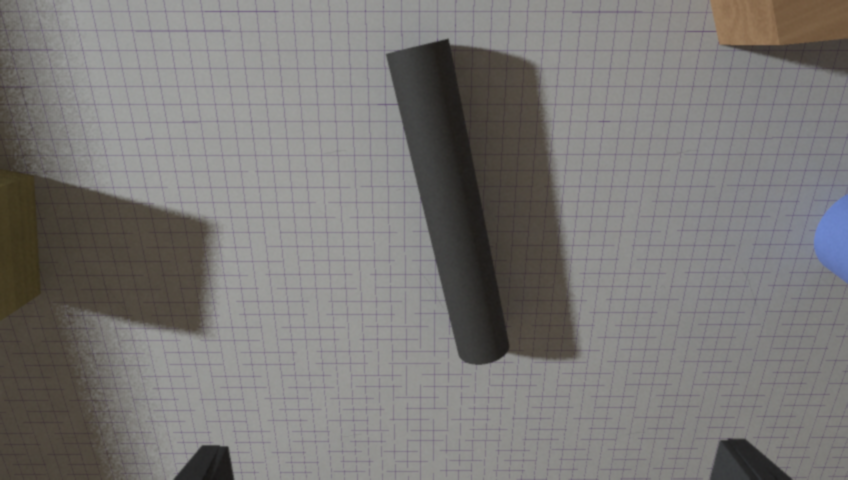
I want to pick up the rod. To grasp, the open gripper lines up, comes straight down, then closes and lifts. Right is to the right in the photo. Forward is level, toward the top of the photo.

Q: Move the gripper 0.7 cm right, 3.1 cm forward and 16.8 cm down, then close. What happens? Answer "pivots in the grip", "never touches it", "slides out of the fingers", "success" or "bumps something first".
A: success

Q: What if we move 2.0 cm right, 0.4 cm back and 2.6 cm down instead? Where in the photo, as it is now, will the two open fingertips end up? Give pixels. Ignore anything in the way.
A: (356, 390) and (733, 386)

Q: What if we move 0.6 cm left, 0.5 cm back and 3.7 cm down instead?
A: (260, 368) and (606, 365)
